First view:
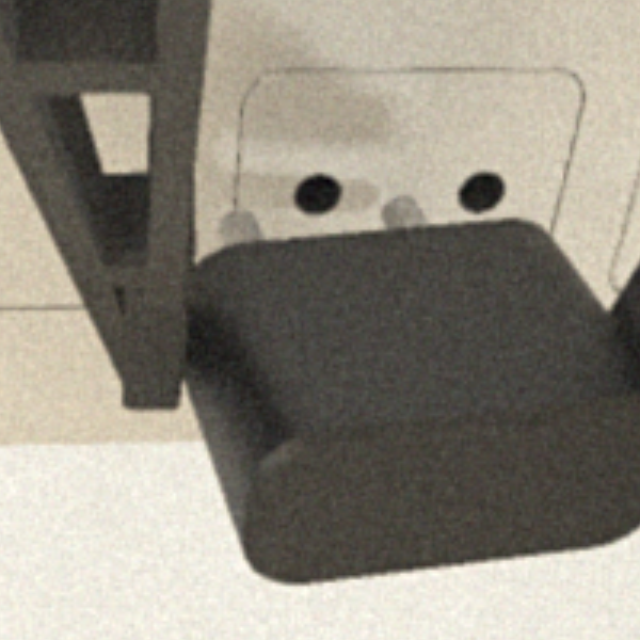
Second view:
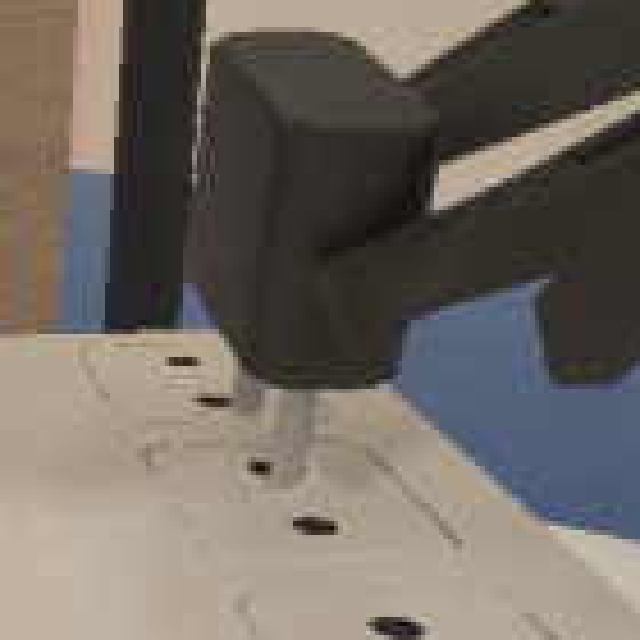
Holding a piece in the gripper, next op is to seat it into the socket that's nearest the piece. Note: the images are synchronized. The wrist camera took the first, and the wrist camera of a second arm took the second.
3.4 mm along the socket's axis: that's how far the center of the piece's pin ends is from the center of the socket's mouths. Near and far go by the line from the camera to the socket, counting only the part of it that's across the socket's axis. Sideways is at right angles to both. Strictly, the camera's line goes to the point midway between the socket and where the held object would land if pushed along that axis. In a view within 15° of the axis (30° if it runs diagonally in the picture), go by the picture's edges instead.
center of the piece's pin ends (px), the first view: (317, 216)
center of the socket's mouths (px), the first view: (399, 193)
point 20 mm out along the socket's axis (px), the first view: (434, 292)
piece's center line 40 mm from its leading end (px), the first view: (436, 439)
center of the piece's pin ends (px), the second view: (265, 443)
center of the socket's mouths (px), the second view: (291, 496)
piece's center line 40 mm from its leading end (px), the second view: (310, 145)
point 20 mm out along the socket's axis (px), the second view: (308, 343)
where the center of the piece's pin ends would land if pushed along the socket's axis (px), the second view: (262, 467)
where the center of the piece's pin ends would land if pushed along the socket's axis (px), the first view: (313, 200)
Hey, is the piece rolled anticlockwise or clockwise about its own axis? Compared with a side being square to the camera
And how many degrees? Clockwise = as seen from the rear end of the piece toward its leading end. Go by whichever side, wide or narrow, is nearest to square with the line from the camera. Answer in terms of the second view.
anticlockwise, 19 deg
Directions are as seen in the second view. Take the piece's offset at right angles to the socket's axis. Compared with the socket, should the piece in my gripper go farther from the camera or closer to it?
It should go closer to the camera.
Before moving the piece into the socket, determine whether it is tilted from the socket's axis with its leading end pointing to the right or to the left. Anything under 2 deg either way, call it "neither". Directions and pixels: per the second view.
left
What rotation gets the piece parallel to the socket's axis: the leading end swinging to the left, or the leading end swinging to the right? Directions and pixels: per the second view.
right
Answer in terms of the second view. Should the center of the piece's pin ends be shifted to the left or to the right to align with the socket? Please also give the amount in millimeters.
right, 3.9 mm
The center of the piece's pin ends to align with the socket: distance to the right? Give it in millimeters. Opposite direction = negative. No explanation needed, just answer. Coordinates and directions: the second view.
3.9
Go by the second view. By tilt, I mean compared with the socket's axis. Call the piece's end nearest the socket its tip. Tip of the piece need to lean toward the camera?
Yes
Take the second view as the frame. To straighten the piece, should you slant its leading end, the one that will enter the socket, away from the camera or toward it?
toward
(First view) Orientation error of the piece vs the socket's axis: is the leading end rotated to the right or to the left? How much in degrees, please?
left, 7 deg
